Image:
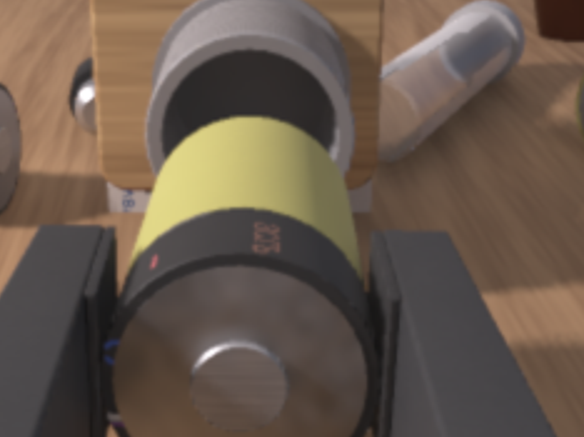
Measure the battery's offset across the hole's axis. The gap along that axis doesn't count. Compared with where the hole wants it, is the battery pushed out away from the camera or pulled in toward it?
Pushed out
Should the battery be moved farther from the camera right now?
No
